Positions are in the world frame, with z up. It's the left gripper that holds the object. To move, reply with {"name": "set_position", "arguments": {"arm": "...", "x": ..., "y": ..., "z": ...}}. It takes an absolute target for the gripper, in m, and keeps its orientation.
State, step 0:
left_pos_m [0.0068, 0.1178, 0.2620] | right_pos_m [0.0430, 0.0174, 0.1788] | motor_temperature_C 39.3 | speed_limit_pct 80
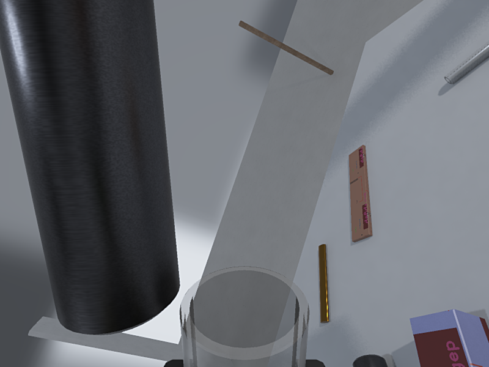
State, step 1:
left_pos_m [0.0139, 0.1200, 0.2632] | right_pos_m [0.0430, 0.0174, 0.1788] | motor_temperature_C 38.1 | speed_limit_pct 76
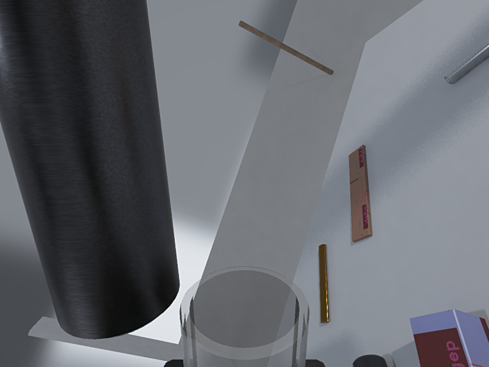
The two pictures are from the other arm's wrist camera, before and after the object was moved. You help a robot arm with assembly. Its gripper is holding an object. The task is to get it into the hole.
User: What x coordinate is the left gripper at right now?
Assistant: 0.0139 m
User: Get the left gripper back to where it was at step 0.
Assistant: {"name": "set_position", "arguments": {"arm": "left", "x": 0.0068, "y": 0.1178, "z": 0.2620}}
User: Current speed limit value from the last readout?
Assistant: 76%
